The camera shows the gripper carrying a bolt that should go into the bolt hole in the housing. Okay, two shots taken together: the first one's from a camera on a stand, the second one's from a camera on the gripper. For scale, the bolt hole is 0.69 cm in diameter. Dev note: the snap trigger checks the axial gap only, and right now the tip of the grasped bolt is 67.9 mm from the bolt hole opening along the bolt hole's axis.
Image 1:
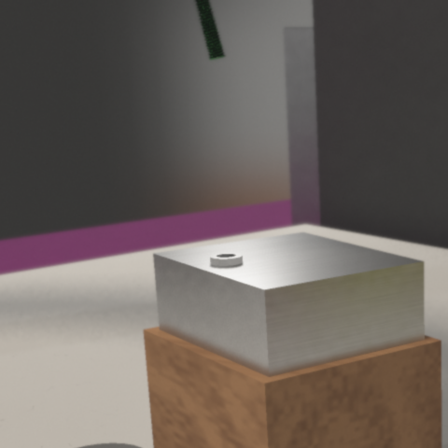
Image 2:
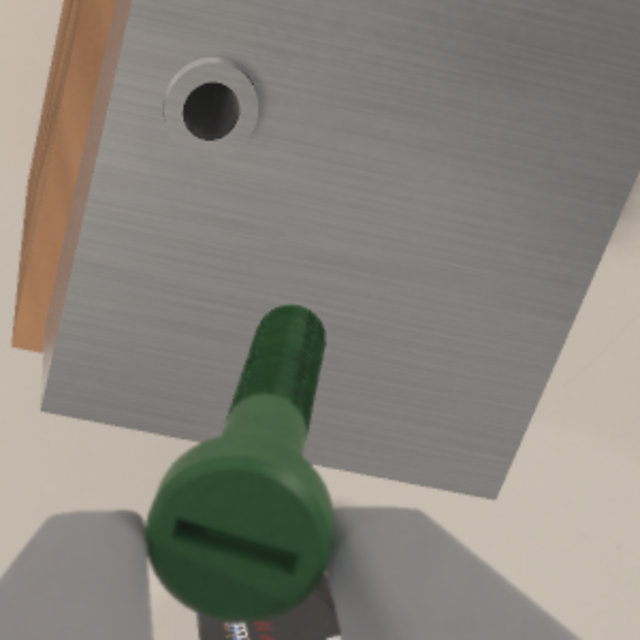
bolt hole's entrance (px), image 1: [226, 255]
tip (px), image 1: [217, 58]
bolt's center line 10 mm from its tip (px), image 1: [209, 28]
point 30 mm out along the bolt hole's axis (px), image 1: [220, 171]
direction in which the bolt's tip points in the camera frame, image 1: [0.18, 0.90, 0.40]
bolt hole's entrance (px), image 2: [211, 111]
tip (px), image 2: [290, 337]
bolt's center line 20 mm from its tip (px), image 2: [267, 426]
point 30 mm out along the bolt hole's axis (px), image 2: [231, 192]
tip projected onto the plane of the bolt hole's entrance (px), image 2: [226, 110]
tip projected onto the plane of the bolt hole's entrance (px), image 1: [229, 254]

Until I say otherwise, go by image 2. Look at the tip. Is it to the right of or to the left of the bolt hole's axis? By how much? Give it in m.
0.0018 m right

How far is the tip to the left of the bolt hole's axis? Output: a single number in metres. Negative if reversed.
-0.0018

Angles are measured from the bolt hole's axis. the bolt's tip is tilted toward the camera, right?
no

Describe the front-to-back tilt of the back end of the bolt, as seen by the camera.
Leaning toward the camera

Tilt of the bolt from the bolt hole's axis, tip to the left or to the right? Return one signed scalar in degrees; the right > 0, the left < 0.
10
